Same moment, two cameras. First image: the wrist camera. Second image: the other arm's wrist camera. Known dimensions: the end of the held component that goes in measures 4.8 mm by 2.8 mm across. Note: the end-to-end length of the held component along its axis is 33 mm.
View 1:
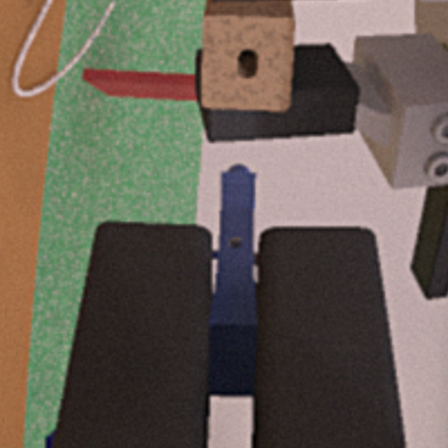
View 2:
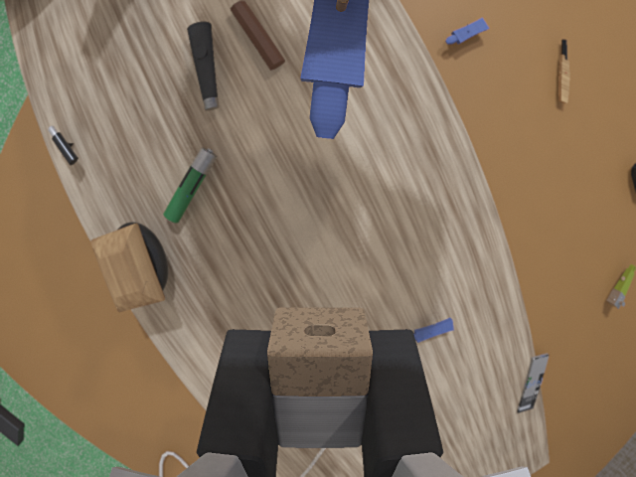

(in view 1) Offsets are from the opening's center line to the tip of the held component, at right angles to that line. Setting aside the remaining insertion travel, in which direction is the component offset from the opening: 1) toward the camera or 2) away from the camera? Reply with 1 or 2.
1

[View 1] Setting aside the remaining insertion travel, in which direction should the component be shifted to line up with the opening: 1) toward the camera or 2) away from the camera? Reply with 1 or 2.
2

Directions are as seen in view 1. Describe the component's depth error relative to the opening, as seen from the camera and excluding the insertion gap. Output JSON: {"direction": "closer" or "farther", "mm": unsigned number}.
{"direction": "closer", "mm": 0.7}

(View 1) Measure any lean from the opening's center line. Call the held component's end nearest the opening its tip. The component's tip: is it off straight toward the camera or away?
Away, by 6°.

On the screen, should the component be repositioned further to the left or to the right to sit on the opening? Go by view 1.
It should be repositioned further to the right.

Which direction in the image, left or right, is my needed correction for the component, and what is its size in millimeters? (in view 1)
Right, 1.0 mm

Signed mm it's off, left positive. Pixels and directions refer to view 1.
1.0 mm
